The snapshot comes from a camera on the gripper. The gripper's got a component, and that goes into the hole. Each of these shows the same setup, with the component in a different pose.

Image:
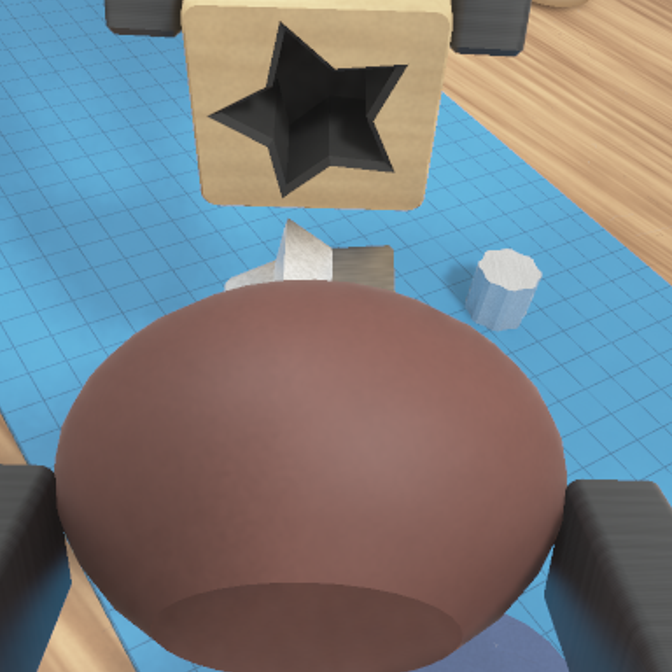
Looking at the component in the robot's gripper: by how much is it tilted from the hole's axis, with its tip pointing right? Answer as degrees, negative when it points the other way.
0.0
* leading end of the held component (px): (315, 280)

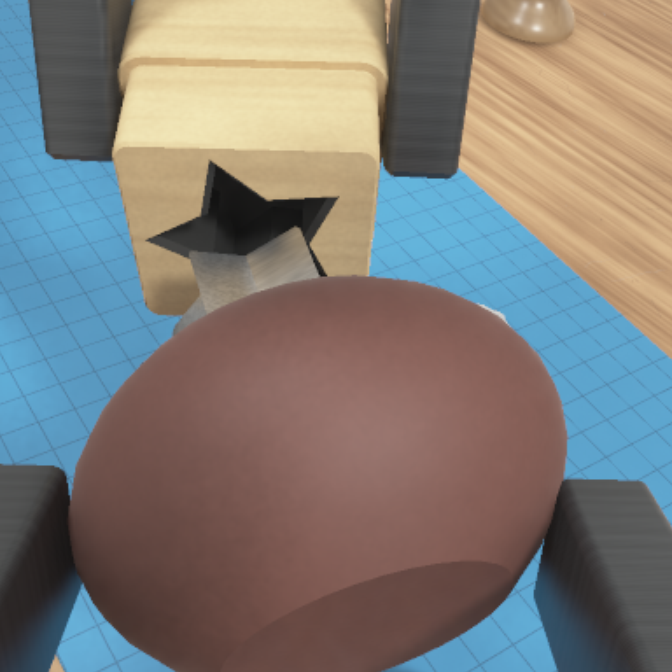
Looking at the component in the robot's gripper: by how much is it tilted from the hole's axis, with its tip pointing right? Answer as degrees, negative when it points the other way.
-17.5
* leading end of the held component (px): (249, 289)

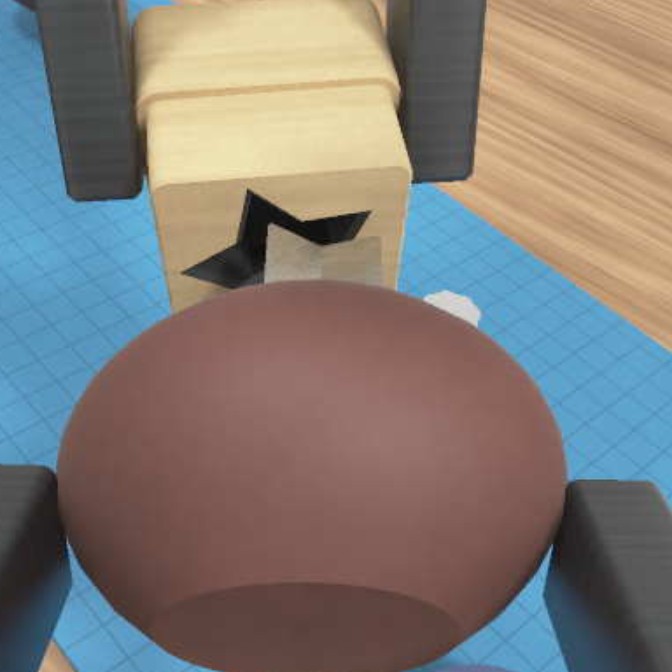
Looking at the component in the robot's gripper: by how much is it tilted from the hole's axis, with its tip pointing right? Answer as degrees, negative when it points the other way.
8.7
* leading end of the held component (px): (314, 280)

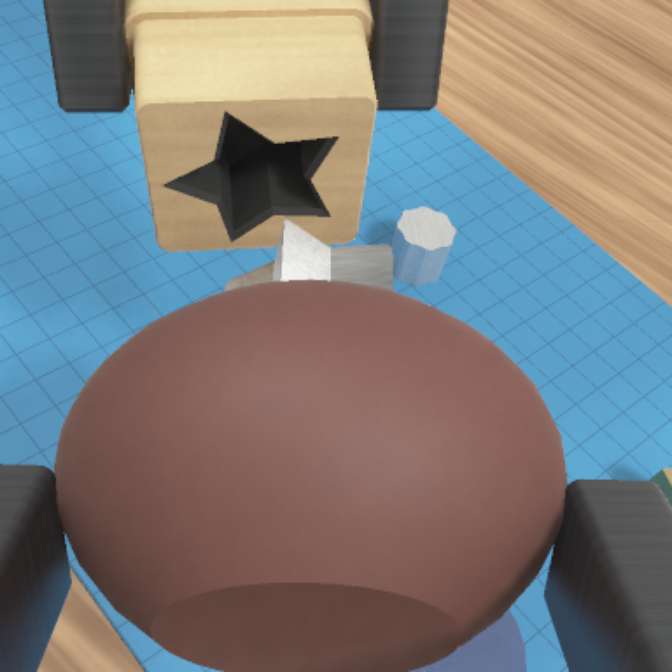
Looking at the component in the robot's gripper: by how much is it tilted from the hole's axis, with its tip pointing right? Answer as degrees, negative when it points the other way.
6.5
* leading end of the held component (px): (315, 280)

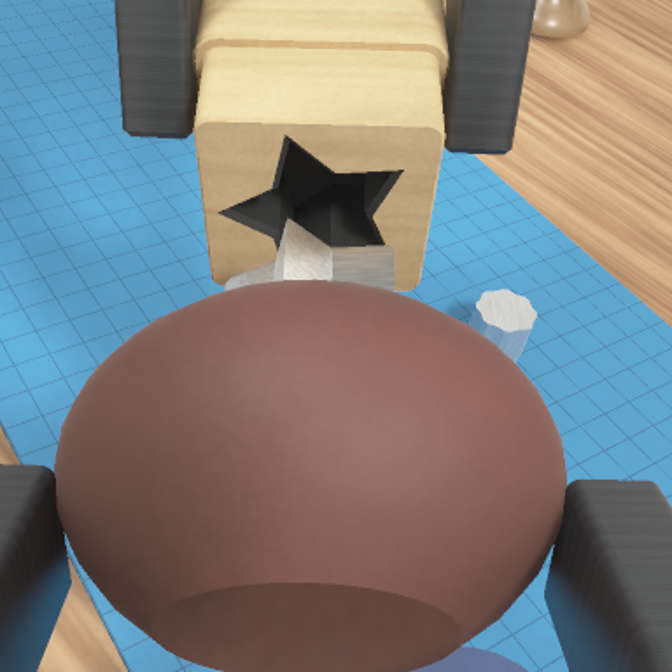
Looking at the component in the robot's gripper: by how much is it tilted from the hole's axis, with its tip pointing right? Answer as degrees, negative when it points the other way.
0.0
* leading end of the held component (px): (315, 280)

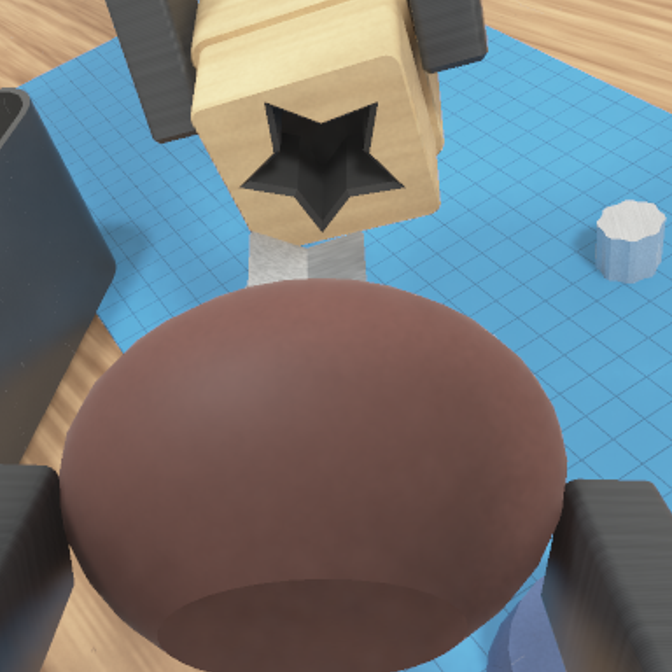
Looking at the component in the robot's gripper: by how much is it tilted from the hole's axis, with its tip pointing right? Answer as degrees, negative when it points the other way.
-1.9
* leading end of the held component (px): (307, 282)

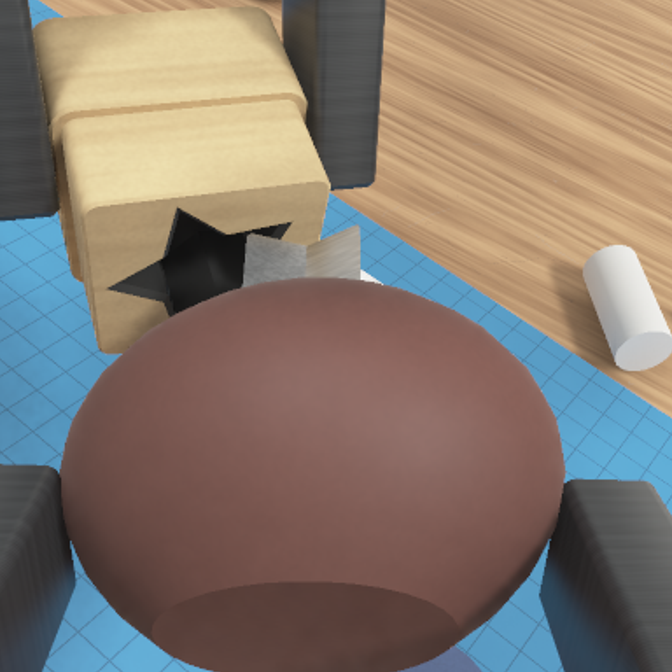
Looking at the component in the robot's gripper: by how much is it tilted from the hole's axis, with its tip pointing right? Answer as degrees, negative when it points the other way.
17.1
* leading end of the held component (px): (313, 280)

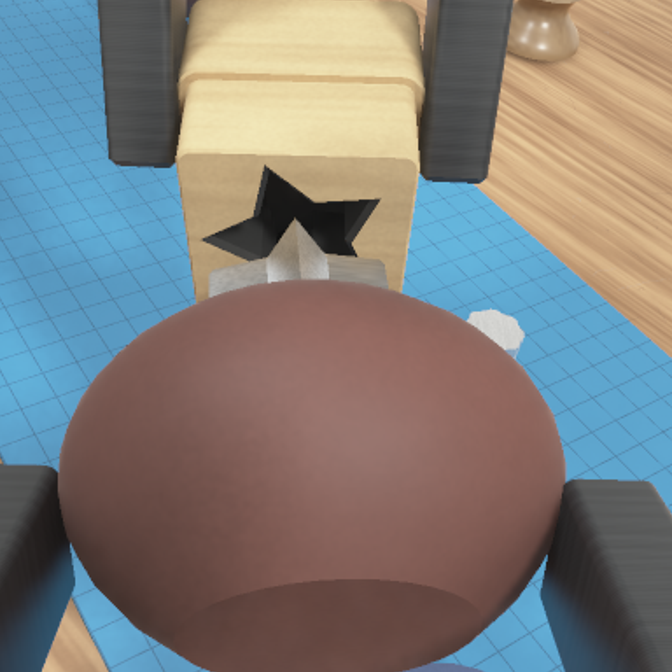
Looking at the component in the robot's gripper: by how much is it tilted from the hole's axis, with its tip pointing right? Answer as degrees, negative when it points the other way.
-5.7
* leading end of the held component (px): (297, 283)
